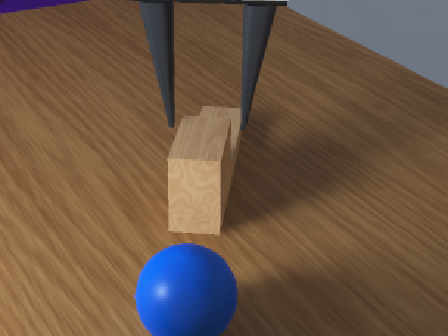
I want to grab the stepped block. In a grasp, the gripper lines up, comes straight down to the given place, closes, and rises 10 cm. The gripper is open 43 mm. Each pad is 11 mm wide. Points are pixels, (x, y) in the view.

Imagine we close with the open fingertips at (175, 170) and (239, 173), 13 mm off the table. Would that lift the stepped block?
Yes.
